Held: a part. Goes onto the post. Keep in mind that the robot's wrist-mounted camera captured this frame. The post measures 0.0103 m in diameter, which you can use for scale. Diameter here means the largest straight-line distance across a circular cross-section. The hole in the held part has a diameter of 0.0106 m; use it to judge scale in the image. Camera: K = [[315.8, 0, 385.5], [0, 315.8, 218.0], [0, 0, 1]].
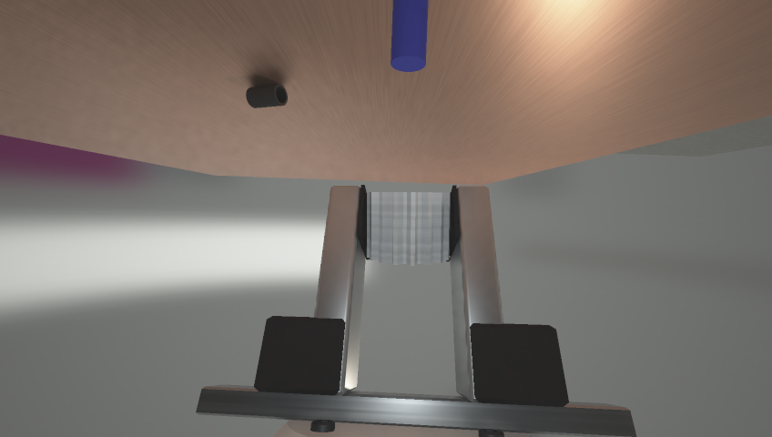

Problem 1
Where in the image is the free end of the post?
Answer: (408, 64)
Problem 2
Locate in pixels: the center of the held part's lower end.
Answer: (408, 192)
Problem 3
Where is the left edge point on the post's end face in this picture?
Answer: (390, 64)
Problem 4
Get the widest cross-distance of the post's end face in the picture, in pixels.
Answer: 35 px
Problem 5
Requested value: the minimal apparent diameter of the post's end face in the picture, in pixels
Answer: 16 px
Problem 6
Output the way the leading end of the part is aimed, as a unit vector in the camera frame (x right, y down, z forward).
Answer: [0.01, -1.00, -0.08]
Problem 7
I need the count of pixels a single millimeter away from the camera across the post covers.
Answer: 1.6
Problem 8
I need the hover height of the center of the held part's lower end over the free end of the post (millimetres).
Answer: 37.3 mm
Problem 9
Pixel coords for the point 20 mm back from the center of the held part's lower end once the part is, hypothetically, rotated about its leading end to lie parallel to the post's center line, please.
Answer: (406, 256)
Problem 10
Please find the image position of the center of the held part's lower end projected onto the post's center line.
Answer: (403, 191)
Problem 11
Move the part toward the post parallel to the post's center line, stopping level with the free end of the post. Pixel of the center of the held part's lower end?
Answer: (413, 70)
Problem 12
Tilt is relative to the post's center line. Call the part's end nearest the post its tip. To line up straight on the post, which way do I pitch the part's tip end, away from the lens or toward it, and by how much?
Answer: Away from the lens, 3°
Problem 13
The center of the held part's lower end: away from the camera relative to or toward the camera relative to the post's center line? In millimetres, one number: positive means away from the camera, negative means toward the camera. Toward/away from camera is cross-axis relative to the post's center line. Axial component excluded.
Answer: 3.9
